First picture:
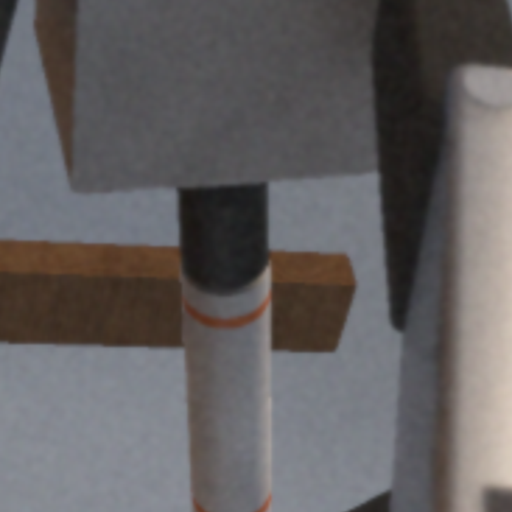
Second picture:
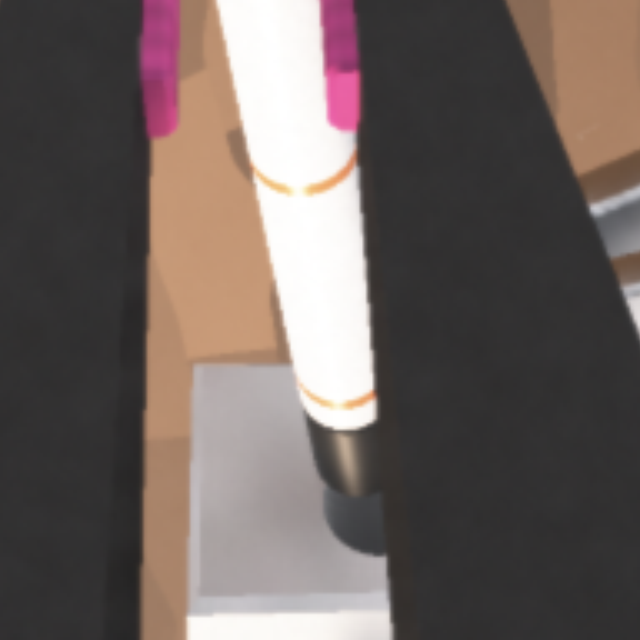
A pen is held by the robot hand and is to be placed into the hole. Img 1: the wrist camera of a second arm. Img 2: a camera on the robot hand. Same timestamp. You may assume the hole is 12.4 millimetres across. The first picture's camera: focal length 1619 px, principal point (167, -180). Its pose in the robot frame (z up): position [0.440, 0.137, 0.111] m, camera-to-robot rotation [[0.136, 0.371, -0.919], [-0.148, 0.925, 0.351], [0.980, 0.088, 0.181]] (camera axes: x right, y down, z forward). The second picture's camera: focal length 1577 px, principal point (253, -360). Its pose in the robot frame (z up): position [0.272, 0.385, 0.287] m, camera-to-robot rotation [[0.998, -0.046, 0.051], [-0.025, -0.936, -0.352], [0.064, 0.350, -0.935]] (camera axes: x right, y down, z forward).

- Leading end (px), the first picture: (222, 168)
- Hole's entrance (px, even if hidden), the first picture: (241, 126)
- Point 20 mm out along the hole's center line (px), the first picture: (229, 278)
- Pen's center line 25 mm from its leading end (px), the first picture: (226, 328)
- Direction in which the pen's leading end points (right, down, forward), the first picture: [-0.04, -0.87, -0.49]
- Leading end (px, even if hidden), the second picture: (359, 456)
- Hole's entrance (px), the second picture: (376, 504)
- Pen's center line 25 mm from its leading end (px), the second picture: (335, 324)
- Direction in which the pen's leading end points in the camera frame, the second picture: [0.14, 0.83, 0.54]
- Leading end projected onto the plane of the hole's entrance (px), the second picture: (359, 494)
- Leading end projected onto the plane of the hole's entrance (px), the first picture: (226, 117)
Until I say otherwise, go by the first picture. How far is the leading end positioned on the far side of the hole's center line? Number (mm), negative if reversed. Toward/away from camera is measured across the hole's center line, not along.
1.5
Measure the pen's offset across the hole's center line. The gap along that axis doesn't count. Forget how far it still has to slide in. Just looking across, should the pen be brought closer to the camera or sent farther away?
closer
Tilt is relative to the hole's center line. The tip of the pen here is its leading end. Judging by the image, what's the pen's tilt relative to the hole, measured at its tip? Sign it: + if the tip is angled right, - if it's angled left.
-4.5°
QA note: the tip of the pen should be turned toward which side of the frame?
Right
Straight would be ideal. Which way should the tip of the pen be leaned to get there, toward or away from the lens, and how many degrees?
Away from the lens, 8.4°
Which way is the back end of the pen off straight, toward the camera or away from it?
Away from the camera, by 8.4°.
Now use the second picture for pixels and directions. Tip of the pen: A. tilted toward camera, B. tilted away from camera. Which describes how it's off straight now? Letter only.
B
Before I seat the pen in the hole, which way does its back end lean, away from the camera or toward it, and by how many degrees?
Toward the camera, by 7.2 degrees.
